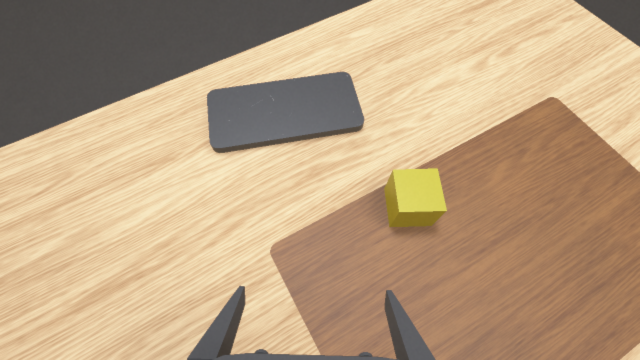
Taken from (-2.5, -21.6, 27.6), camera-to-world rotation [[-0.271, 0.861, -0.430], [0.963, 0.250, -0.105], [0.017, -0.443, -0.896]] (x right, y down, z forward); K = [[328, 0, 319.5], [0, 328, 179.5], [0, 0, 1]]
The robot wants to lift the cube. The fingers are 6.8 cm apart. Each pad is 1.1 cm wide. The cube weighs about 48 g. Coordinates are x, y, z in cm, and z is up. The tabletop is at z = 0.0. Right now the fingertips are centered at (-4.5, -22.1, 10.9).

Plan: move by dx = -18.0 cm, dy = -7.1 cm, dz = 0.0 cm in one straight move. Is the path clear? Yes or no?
Yes

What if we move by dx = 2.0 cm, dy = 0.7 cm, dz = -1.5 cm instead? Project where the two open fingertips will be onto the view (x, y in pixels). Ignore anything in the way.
(248, 342) and (385, 346)

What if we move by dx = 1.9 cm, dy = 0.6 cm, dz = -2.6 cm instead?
(251, 339) and (379, 343)
